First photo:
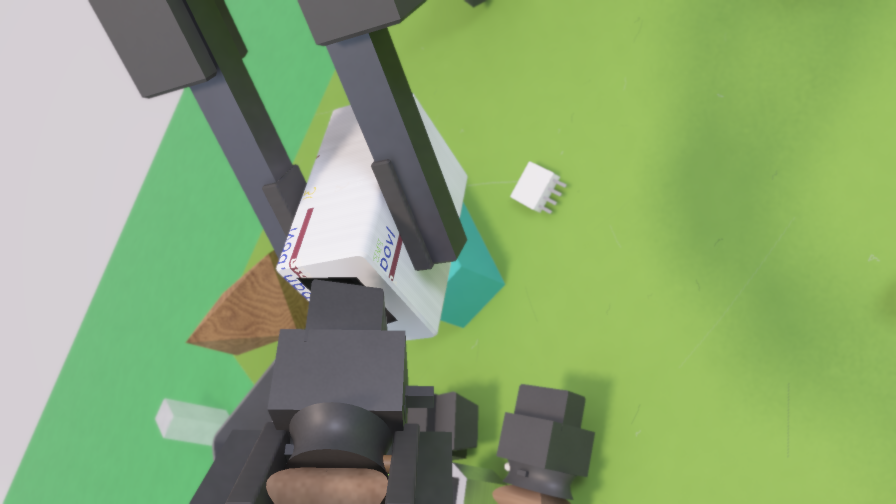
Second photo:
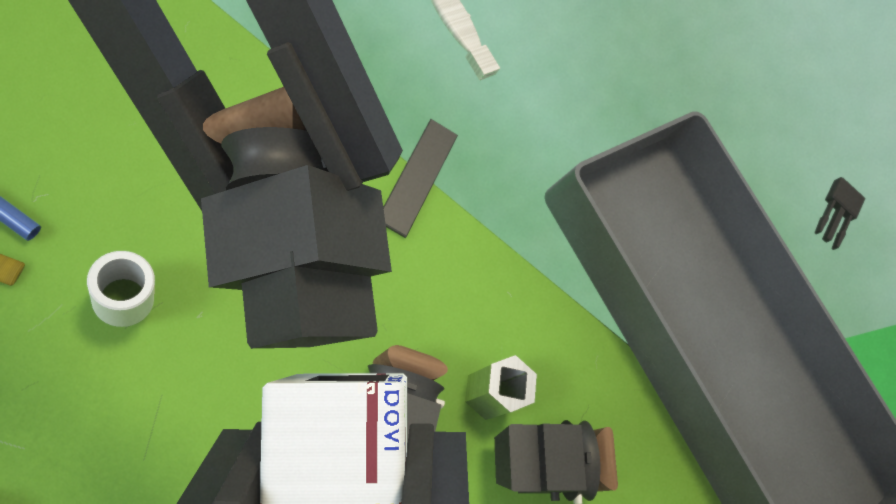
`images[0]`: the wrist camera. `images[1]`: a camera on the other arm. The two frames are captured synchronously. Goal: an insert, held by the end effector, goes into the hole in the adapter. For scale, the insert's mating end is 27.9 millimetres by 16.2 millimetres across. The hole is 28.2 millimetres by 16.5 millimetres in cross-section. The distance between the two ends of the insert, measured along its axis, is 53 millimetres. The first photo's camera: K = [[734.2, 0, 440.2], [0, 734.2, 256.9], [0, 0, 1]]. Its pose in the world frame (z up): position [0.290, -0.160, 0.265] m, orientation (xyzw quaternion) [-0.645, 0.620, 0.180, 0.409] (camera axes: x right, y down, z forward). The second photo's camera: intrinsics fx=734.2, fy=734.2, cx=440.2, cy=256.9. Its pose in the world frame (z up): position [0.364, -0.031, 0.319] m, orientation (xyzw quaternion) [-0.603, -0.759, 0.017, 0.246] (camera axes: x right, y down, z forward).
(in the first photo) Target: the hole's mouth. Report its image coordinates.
(351, 303)
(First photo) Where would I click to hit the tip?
(353, 310)
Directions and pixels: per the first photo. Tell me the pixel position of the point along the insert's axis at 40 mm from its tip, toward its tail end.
(338, 470)
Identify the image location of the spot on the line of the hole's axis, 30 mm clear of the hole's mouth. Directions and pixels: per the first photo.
(322, 408)
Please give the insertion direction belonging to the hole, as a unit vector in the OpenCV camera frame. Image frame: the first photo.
[0.16, -0.80, 0.58]
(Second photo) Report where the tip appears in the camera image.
(311, 342)
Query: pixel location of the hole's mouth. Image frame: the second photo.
(349, 378)
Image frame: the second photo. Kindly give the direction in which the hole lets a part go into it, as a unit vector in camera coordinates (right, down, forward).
[0.00, 0.99, -0.11]
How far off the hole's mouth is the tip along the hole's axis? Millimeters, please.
7.8 mm
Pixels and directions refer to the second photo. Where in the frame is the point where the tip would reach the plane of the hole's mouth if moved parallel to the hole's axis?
(310, 380)
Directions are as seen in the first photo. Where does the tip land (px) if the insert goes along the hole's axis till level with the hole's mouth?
(360, 283)
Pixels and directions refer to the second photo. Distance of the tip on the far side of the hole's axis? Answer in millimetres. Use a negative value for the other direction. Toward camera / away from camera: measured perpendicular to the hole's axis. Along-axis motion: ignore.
-6.5
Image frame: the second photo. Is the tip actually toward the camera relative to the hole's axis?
Yes
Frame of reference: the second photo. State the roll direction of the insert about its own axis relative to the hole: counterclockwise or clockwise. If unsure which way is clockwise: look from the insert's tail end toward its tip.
Clockwise
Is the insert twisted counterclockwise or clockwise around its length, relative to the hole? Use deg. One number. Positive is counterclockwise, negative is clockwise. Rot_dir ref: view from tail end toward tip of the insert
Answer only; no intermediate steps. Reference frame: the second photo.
-28
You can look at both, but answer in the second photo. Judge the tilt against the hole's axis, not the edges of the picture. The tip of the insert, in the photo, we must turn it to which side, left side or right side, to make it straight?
left
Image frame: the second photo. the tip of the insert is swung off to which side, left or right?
right
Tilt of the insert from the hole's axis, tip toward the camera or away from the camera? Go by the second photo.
Toward
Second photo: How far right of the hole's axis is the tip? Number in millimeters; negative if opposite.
-8.3
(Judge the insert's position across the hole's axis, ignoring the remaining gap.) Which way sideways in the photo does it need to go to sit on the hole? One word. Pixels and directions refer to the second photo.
right
